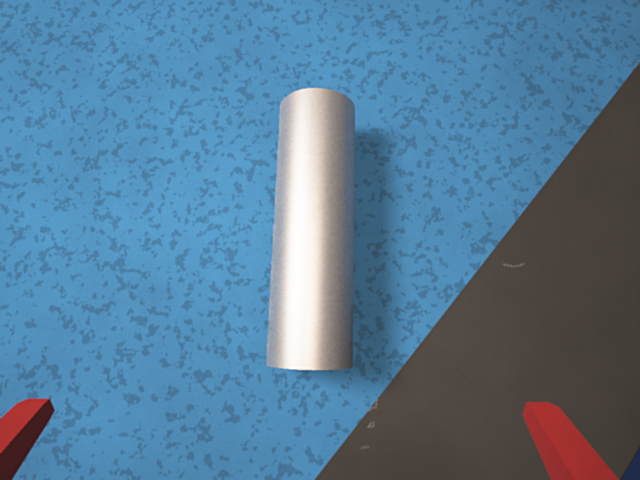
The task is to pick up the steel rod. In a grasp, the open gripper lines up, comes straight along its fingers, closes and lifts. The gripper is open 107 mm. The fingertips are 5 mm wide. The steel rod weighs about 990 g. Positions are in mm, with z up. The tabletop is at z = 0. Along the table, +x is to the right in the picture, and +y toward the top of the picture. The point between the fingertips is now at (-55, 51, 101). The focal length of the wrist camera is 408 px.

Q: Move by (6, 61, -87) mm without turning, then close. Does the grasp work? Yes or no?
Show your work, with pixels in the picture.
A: Open fingertips: (205, 233) and (434, 233)
Their height above the table: 15 mm
Way in: clear.
The fingers overlap it by 31 mm from their tips.
Width at the pads: 36 mm
Once gripped, the pads press on it head-on.
Weight: about 990 g
Center of mass: (313, 228)
The pads can hold that.
Answer: Yes

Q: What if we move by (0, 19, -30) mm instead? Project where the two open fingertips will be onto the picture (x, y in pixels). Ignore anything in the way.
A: (124, 323) and (472, 324)

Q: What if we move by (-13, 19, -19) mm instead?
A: (61, 321) and (437, 323)

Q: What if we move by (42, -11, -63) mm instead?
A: (271, 407) and (564, 409)

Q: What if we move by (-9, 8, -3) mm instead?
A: (28, 364) and (474, 367)
